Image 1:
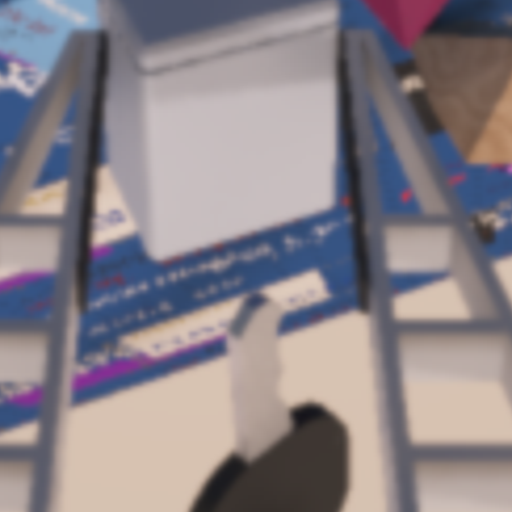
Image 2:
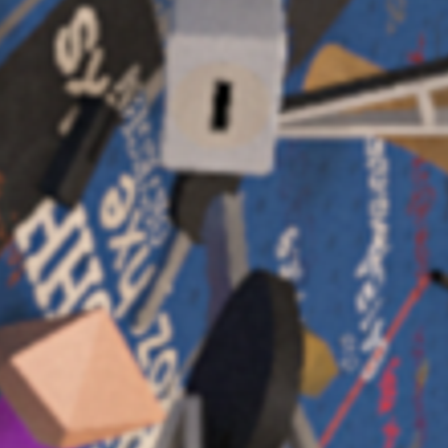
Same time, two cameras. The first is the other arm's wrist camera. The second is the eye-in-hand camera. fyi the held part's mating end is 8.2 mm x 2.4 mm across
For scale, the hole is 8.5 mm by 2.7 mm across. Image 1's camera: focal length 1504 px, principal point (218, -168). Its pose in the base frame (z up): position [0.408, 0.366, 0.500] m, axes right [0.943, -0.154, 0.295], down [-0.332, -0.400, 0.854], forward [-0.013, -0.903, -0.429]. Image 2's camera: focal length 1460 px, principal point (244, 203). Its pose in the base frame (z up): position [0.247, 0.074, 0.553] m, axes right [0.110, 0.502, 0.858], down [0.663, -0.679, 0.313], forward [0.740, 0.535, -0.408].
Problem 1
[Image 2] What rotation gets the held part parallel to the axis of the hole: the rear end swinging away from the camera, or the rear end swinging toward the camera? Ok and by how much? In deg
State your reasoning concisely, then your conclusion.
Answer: If it were straight, the held part would be seen about 32° from end-on
It's seen about 34° from end-on
Its rear end leans 34 - 32 = 2° away from the camera, so its tip points toward the camera
Answer: Toward, 2 degrees
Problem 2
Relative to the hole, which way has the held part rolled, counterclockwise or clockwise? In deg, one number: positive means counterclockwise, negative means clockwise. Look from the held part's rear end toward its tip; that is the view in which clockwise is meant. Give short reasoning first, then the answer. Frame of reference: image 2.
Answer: Across its tip, its midline runs from (210, 205) to (226, 210)
Matched to the hole, that would run from (209, 207) to (227, 208)
So it's rolled about 19° clockwise
Answer: -19
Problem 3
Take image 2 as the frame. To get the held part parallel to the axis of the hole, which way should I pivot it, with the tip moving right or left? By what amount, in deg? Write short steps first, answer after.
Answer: Tip at (218, 207)
30 mm back along its center line: (229, 352)
If it were straight, that would be at (219, 345)
The difference has a component of 10.8 px right
At about 8.65 px/mm, that's 10.8 / 8.65 = 1.2 mm
Its rear end leans asin(1.2 / 30) = 2° that way, so its tip points left
Answer: Right, 2 degrees
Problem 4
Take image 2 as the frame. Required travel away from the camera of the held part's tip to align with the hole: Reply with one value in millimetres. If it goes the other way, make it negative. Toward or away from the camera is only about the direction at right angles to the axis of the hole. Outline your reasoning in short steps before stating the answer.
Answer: Image 2: tip at (218, 207), hole at (221, 106)
Image 1: tip at (256, 300), hole at (219, 187)
Let g be the gap along the axis, d the offset away from image 2's camera, and s the offset to the right in image 2
s ≈ -0.5 mm
In image 2 it looks 13.4 mm out along the axis: 0.47 g + 0.88 d = 13.4
In image 1 it looks 13.6 mm out along the axis: 0.72 g - 0.18 d + 0.66 s = 13.6
Solving: g = 20.4 mm, d = 4.3 mm
Answer: -4.3
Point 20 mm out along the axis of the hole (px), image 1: (222, 310)
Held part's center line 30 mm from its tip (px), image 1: (267, 465)
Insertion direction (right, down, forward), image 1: [-0.02, -0.86, -0.50]
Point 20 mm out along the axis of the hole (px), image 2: (221, 178)
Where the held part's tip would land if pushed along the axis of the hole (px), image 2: (218, 133)
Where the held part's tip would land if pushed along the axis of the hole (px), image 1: (255, 177)
